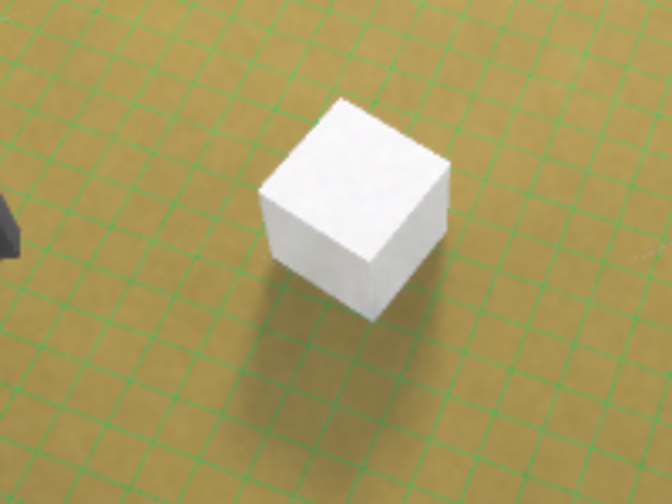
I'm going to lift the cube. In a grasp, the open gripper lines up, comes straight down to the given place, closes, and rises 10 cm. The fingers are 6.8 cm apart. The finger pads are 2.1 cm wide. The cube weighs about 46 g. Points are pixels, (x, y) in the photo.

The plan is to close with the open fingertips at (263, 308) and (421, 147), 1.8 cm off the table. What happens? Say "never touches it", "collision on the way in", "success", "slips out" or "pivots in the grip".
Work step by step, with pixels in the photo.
Way in: clear.
The fingers overlap it by 1.9 cm from their tips.
Width at the pads: 3.7 cm
Once gripped, the pads press on it head-on.
Weight: about 46 g
Center of mass: (357, 212), 0.1 cm horizontally from the middle of where it's gripped
The pads can hold that.
Answer: success
